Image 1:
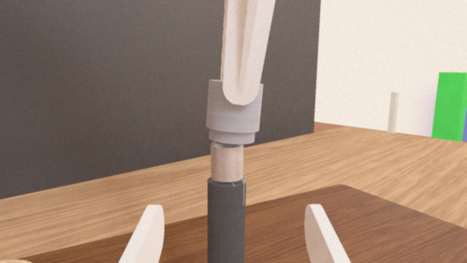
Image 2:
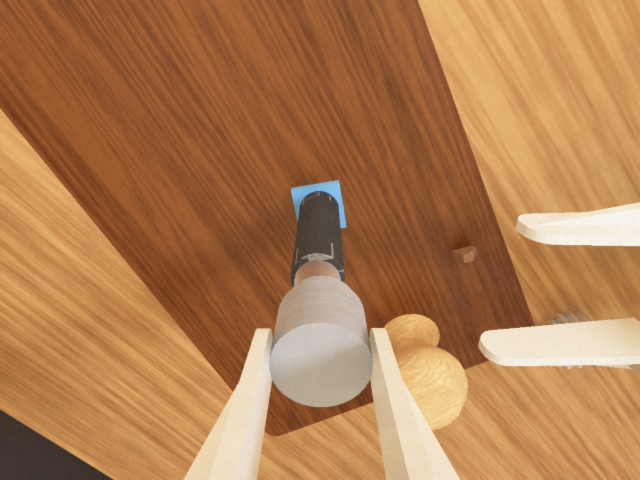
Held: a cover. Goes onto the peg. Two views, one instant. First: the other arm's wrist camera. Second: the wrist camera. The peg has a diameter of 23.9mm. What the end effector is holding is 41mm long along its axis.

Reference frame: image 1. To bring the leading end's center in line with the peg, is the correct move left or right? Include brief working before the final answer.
Leading end at (231, 139), peg at (227, 141)
Gap along the axis ≈ 2.0 mm
Pushed straight on, it lands at (231, 142)
Its miss has a component of 4.5 px right
Scale that way ≈ 1.37 px/mm
Offset = 4.5 / 1.37 = 3.3 mm
=> Left

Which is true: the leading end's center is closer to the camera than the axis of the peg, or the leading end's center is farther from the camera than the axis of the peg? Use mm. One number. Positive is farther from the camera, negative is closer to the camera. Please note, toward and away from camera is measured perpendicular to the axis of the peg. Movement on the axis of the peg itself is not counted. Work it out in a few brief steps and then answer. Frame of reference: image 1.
Image 1: leading end at (231, 139), peg at (227, 141)
Image 2: leading end at (321, 307), peg at (316, 310)
Let g be the gap along the axis, d the offset away from image 1's camera, and s the offset to the right in image 1
s ≈ 3.3 mm
In image 1 it looks 1.6 mm out along the axis: 0.98 g + 0.21 d = 1.6
In image 2 it looks 1.9 mm across the axis (right is positive): -1.0 d + 0.04 s = 1.9
Solving: g = 2.0 mm, d = -1.8 mm
=> -1.8

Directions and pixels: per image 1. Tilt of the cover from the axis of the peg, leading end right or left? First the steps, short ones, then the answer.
Leading end at (231, 139)
20 mm back along its center line: (233, 112)
If it were straight, that would be at (231, 112)
The difference has a component of 1.9 px right
At about 1.4 px/mm, that's 1.9 / 1.4 = 1.4 mm
Its tail end leans asin(1.4 / 20) = 4° that way, so its leading end points left
=> Left
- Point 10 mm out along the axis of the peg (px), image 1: (227, 128)
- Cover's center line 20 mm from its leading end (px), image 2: (321, 332)
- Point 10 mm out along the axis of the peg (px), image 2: (316, 323)
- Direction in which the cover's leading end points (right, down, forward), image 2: [0.00, -0.38, 0.93]
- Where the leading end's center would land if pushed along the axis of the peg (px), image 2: (321, 304)

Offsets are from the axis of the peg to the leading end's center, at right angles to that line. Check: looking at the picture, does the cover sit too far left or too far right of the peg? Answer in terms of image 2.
Too far right

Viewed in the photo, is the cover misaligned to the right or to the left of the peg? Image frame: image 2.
Right

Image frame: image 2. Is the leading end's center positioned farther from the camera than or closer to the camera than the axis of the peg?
Closer
